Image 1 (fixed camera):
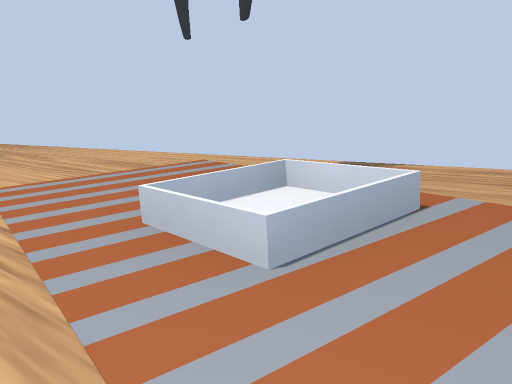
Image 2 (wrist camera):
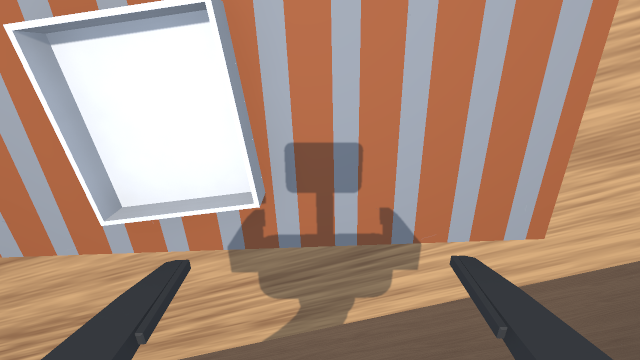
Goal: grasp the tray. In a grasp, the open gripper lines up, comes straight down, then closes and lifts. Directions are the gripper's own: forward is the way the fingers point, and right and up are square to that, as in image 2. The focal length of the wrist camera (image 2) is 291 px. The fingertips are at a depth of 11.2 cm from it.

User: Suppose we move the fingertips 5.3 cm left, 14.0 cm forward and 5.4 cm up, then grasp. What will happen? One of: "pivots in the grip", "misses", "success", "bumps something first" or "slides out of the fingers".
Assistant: success

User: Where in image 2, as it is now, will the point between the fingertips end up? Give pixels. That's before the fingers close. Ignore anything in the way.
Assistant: (247, 85)

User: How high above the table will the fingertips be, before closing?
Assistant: 1.1 cm
